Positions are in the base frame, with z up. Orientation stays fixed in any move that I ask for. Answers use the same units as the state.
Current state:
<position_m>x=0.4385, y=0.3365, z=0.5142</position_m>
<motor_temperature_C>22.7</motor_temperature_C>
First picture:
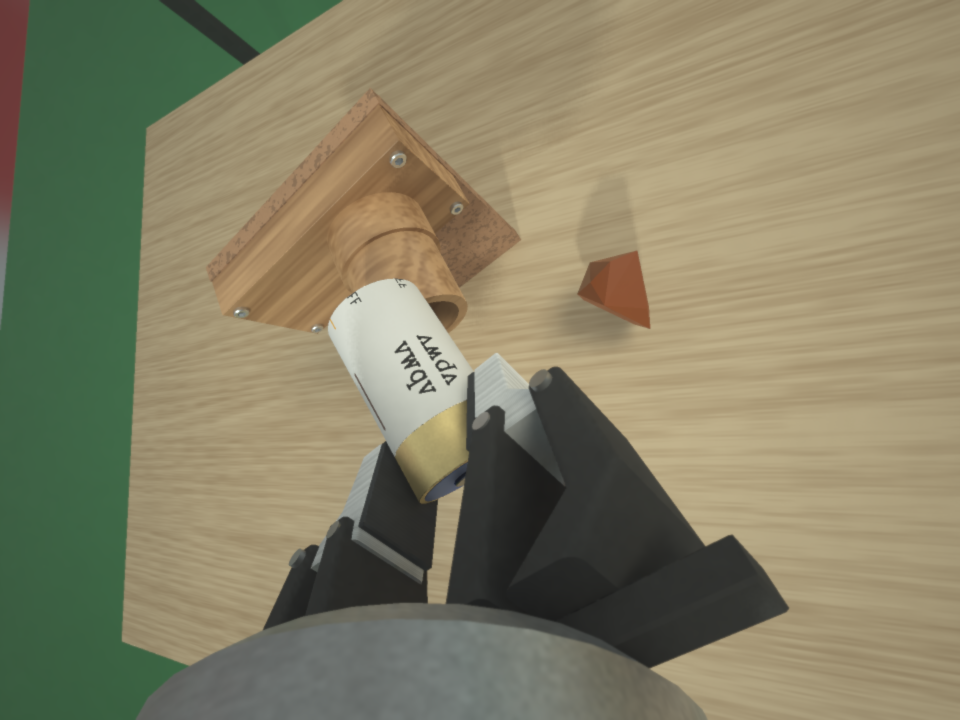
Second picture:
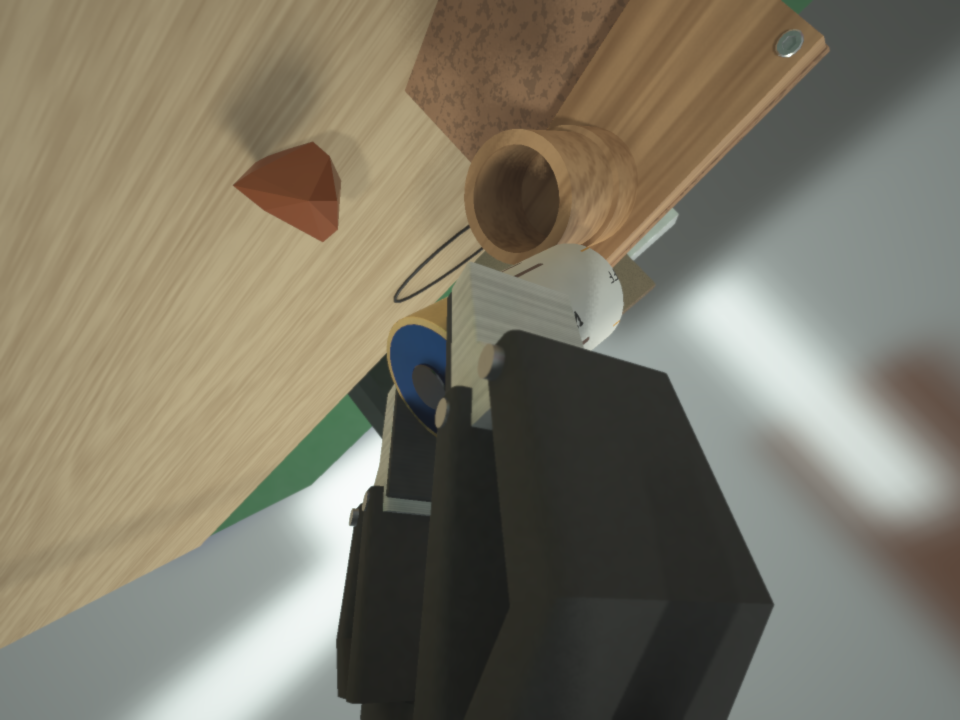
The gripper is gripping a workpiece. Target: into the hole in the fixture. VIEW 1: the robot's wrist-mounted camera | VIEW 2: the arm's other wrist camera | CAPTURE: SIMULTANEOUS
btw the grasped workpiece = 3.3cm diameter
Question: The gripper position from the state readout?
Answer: x=0.4385, y=0.3365, z=0.5142
